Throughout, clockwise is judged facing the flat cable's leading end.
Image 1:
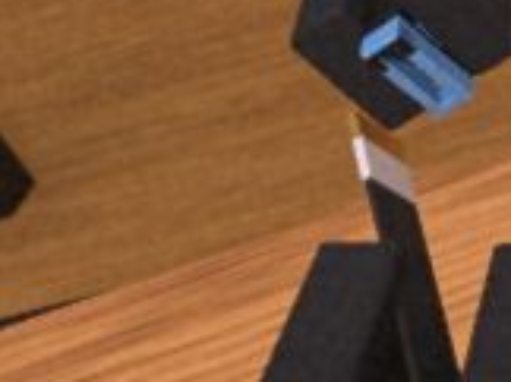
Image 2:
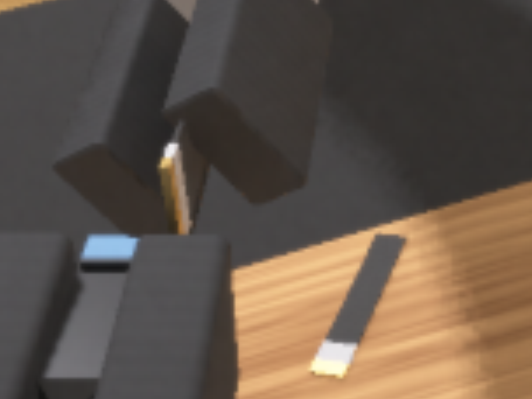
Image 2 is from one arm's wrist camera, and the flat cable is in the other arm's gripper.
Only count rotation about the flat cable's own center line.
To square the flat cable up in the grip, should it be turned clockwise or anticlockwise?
Anticlockwise
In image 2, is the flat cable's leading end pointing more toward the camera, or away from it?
Toward
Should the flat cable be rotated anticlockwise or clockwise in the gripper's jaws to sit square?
Anticlockwise
